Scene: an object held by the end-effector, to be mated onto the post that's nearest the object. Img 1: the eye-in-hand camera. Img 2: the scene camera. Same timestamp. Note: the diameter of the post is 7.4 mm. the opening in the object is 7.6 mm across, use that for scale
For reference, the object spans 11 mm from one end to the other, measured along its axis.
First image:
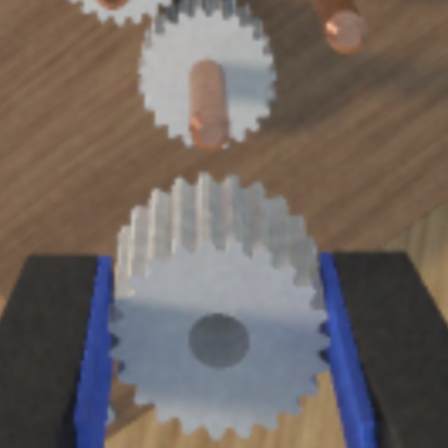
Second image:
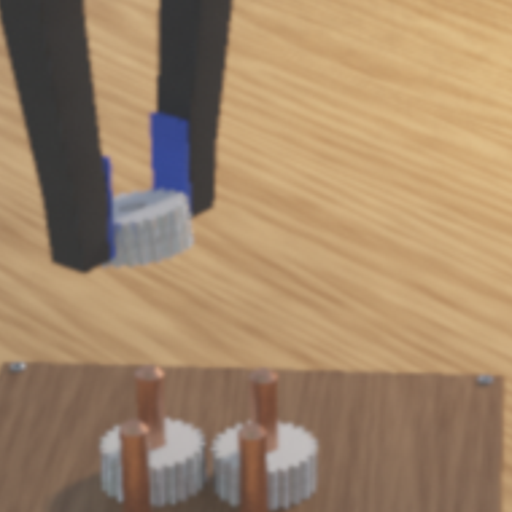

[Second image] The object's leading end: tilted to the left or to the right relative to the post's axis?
Right
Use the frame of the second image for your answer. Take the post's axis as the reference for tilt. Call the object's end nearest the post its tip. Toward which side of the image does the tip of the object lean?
Right
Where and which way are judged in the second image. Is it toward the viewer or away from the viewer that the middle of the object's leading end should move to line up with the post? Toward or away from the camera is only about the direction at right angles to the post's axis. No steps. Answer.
Toward
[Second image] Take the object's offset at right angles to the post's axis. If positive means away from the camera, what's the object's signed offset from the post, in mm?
+0.9 mm
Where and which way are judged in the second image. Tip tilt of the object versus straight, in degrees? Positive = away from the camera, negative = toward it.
-7°
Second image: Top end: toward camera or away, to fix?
toward
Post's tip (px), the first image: (210, 133)
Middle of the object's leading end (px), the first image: (216, 265)
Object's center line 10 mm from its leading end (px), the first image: (218, 330)
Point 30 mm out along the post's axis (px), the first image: (215, 238)
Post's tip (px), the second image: (149, 368)
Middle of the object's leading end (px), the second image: (140, 249)
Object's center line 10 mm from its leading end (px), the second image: (133, 212)
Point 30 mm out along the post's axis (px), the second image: (144, 264)
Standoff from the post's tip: 33.9 mm
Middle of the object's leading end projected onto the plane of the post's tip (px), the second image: (145, 366)
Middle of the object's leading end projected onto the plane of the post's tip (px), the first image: (210, 141)
